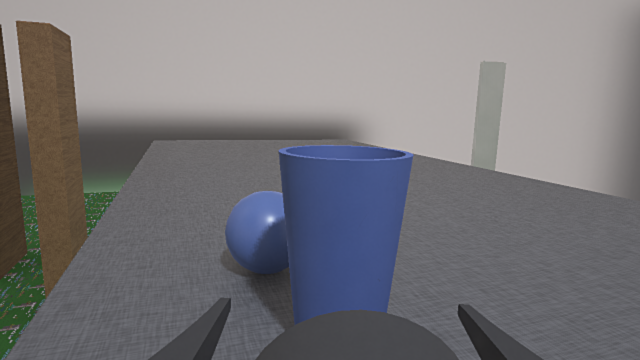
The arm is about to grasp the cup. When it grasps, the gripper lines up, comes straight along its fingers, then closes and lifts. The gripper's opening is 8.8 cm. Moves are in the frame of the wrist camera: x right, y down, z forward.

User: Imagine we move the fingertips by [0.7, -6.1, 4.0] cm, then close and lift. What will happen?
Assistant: It's held firmly, and lifts cleanly.

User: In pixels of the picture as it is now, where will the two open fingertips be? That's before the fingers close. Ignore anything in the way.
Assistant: [263, 153] and [443, 157]

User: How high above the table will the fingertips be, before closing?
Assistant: 10.4 cm

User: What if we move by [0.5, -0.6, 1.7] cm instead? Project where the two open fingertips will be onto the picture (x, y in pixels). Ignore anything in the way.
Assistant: [251, 276] and [455, 282]

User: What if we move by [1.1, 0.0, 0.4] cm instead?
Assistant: [261, 299] and [482, 305]

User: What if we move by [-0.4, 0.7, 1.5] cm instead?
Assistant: [230, 307] and [436, 313]

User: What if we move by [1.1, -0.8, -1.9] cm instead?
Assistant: [249, 295] and [509, 303]

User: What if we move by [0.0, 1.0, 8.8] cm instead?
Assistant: [263, 275] and [407, 279]

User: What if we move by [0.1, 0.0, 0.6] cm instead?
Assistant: [237, 298] and [455, 304]

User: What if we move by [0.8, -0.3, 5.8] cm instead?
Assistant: [270, 263] and [434, 268]

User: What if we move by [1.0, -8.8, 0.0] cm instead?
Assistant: [256, 75] and [483, 80]
